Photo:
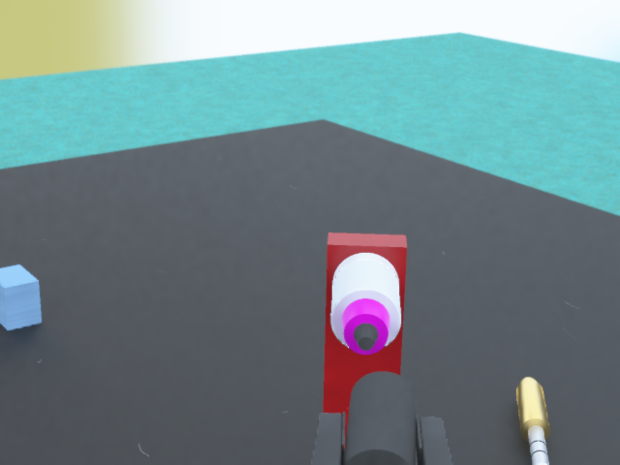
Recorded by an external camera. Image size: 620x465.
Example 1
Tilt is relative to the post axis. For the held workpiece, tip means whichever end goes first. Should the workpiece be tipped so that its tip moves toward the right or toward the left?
Its tip should move toward the left.
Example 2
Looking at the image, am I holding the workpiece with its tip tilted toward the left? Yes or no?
No
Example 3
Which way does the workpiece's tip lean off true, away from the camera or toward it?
Toward
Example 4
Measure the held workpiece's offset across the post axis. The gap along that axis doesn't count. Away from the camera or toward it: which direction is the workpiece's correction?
Toward the camera.
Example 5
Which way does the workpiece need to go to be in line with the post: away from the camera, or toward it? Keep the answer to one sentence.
It needs to go toward the camera.
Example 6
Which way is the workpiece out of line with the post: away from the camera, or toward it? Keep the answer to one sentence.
It is out of line away from the camera.
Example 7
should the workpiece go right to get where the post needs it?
no
